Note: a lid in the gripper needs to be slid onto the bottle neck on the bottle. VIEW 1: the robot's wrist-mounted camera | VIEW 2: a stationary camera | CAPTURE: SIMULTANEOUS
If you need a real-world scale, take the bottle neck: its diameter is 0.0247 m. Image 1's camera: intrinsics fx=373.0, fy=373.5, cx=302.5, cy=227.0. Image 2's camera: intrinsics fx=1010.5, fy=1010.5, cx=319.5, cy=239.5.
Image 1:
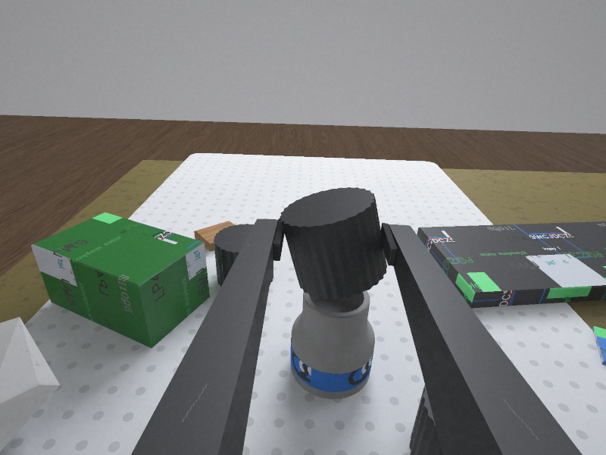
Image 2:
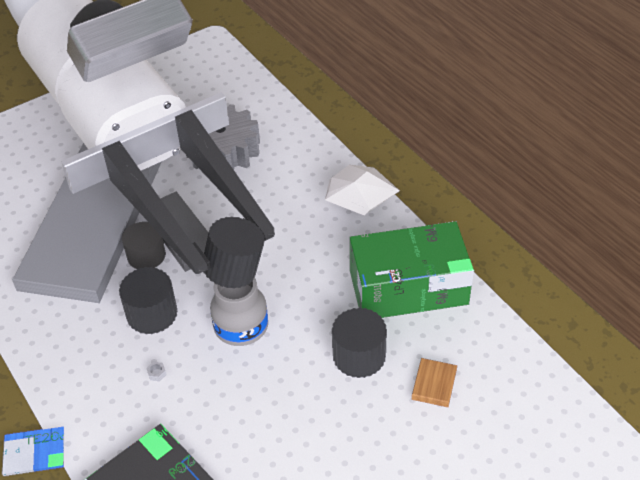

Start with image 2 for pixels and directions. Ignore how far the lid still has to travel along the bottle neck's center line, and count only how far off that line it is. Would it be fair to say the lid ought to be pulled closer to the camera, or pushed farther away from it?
pulled
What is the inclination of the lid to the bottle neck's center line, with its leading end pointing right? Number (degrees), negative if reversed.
-16
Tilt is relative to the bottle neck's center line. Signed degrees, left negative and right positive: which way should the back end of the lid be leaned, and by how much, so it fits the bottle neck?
-16°
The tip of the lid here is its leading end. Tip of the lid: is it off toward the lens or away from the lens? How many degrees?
Toward the lens, 3°
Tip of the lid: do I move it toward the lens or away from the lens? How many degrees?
Away from the lens, 3°
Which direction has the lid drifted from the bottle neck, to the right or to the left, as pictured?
It has drifted to the left.
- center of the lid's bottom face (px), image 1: (341, 272)
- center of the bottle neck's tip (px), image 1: (336, 294)
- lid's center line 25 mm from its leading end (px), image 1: (326, 206)
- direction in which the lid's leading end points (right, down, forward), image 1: [0.24, 0.89, 0.39]
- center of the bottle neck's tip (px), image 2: (235, 285)
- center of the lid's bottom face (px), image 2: (228, 268)
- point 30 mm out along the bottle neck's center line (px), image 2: (230, 250)
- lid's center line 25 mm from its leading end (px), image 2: (236, 236)
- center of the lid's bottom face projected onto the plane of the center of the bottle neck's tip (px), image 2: (231, 282)
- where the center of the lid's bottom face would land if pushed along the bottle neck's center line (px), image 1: (339, 300)
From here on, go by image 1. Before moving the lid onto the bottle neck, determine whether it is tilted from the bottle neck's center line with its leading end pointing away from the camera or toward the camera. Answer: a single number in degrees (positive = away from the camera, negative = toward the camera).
-2
